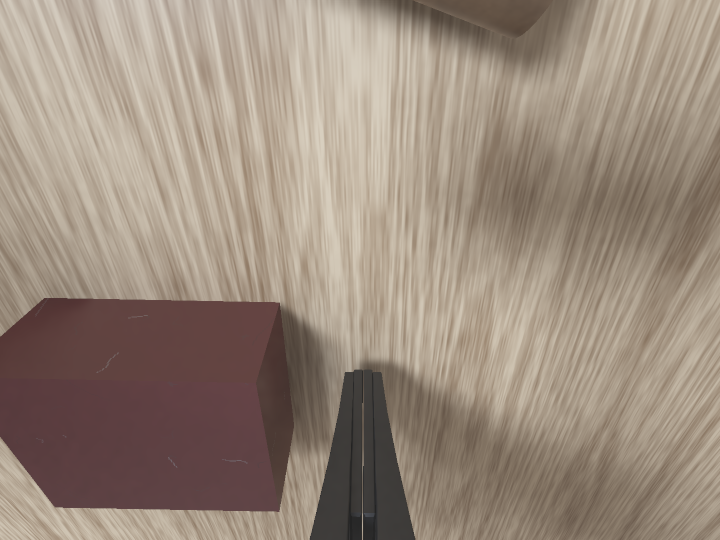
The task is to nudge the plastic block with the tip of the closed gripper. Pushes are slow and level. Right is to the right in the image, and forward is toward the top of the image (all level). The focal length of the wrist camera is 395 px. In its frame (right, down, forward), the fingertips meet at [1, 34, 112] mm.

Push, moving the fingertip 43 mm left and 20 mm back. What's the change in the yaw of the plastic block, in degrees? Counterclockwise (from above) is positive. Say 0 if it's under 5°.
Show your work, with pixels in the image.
The push goes from [363, 389] to [225, 431].
In the image, it goes mostly left.
The center of mass is at [164, 407]. Projected to the push's height, it's at [175, 387].
The push's line passes below the center of mass.
Pushing left, below the center of mass, turns it clockwise.
Answer: -21

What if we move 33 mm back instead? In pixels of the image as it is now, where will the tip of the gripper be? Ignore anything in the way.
[362, 456]

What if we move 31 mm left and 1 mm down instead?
[253, 386]
